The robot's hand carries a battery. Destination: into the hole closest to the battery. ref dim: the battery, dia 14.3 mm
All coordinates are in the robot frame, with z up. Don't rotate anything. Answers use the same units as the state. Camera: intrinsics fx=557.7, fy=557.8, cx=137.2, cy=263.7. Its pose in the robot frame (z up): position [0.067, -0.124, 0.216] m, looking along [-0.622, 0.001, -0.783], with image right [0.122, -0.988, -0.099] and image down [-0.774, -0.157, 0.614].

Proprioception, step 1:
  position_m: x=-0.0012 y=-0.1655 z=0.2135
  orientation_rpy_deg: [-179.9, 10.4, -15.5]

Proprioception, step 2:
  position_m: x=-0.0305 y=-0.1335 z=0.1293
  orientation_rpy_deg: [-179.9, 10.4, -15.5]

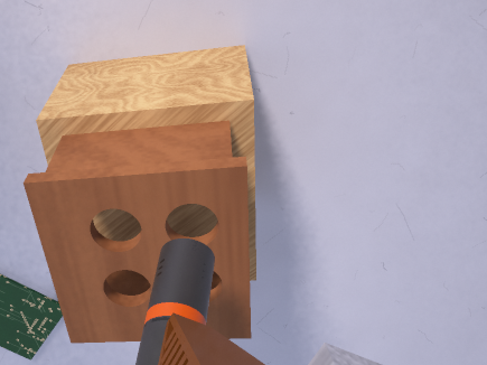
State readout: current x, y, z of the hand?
x=-0.0305 y=-0.1335 z=0.1293
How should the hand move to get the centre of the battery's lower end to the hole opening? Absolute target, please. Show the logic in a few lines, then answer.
Now at x=-0.0305 y=-0.1335 z=0.1293
Move by x=0.0006 y=-0.0007 z=-0.0129
x: -0.0305 + 0.0006 = -0.0299
y: -0.1335 - 0.0007 = -0.1342
z: 0.1293 - 0.0129 = 0.1164
Answer: x=-0.0299 y=-0.1342 z=0.1164
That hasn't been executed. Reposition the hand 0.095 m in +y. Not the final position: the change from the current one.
x=0.0000 y=0.0950 z=0.0000
